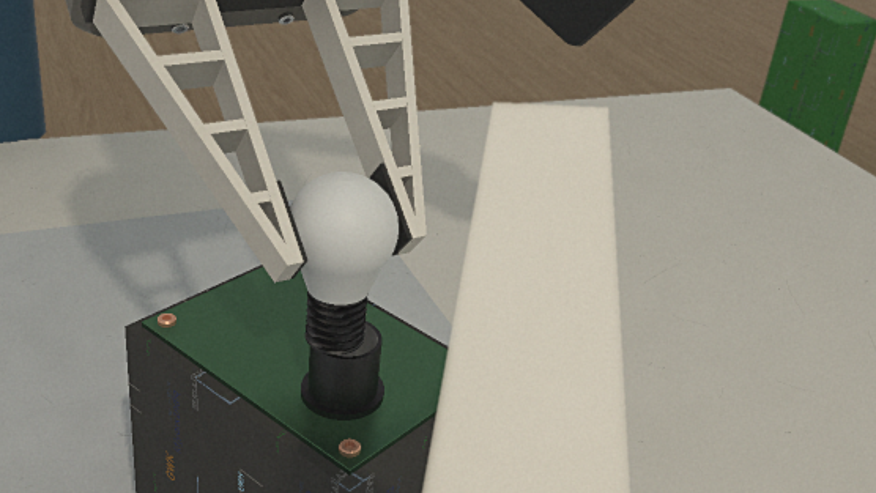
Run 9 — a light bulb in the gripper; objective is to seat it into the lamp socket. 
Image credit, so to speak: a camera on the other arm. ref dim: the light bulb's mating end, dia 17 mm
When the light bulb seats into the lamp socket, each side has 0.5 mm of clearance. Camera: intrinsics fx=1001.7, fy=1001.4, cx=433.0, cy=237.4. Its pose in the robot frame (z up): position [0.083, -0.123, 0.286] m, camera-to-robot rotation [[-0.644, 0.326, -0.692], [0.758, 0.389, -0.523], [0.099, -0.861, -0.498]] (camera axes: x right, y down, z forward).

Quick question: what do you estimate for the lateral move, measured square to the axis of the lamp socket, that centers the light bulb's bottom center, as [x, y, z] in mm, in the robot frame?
[-3.4, 1.3, 0.0]
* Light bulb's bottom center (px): (334, 339)
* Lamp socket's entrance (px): (346, 337)
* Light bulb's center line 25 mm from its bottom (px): (340, 262)
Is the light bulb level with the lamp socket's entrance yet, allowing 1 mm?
Yes
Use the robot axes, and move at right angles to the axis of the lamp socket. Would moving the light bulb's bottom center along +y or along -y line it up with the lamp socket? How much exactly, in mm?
1.3 mm +y
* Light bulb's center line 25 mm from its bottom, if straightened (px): (339, 263)
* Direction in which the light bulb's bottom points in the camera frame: [-0.11, 0.87, 0.48]
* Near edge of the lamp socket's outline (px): (345, 356)
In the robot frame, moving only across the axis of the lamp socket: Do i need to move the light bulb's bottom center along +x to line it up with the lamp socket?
No
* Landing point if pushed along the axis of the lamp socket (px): (334, 340)
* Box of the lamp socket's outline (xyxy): [314, 319, 377, 356]
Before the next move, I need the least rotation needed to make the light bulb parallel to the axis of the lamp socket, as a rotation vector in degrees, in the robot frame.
[-1, 1, 0]
